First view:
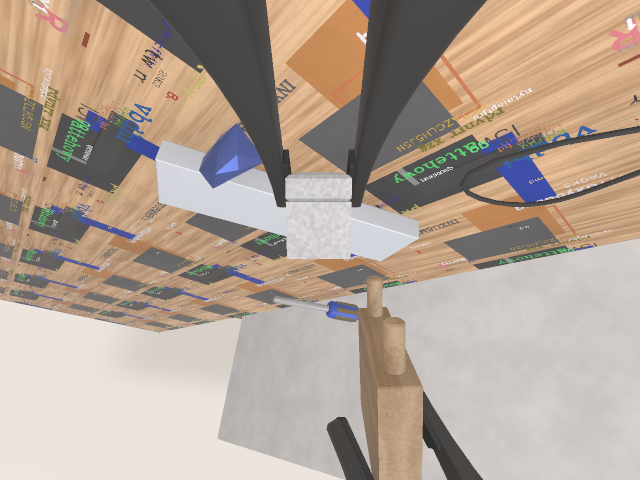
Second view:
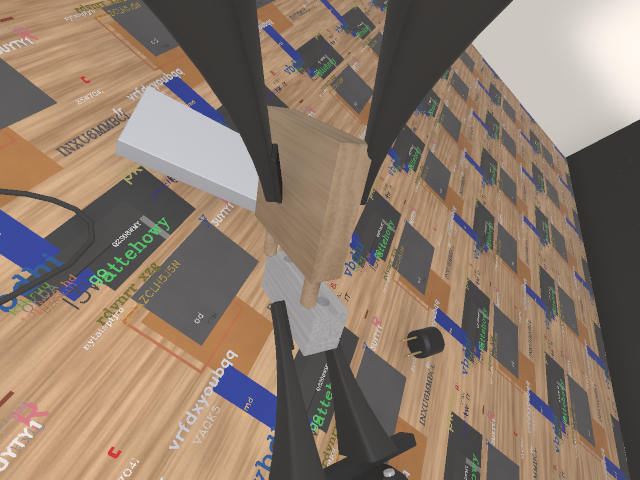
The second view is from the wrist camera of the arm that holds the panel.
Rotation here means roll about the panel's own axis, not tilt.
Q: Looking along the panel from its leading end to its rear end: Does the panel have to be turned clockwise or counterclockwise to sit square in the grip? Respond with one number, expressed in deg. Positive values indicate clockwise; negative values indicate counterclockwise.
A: -30
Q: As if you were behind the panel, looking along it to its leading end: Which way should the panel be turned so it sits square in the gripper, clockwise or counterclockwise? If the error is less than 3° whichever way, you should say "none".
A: Clockwise
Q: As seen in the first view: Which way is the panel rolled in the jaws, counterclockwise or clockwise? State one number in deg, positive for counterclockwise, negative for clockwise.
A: -30
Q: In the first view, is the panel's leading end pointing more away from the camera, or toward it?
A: Toward
